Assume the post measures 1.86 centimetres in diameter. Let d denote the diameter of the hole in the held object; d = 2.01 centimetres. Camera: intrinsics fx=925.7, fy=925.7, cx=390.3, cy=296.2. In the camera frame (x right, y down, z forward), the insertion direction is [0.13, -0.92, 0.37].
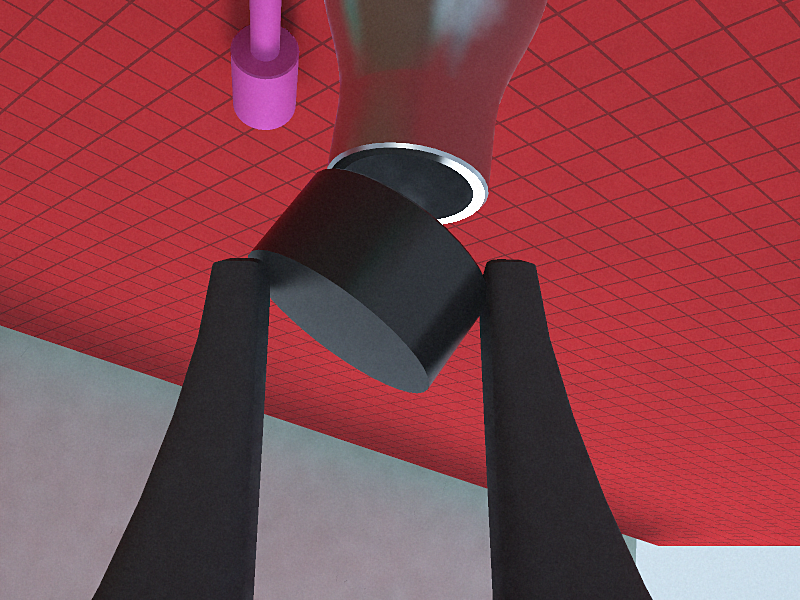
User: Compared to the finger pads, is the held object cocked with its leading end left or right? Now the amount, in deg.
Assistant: right, 35 deg
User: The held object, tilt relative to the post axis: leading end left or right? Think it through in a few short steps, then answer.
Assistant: Leading end at (399, 242)
10 mm back along its center line: (346, 311)
If it were straight, that would be at (387, 326)
The difference has a component of 42.8 px left
At about 9.28 px/mm, that's 42.8 / 9.28 = 4.6 mm
Its rear end leans asin(4.6 / 10) = 27° that way, so its leading end points right
Final answer: right
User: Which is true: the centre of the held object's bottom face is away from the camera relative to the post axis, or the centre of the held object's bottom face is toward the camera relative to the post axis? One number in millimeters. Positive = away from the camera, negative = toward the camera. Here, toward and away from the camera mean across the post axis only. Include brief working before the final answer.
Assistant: Leading end at (399, 242), post at (406, 189)
Gap along the axis ≈ 6.8 mm
Pushed straight on, it lands at (406, 189)
Its miss has a component of 0.1 px away from the camera
Scale that way ≈ 4.22 px/mm
Offset = 0.1 / 4.22 = 0.0 mm
Final answer: 0.0
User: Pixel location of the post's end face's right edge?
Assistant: (487, 200)
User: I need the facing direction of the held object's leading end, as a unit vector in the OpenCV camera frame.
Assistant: [0.57, -0.76, 0.31]
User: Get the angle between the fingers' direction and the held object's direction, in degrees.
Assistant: 35 deg
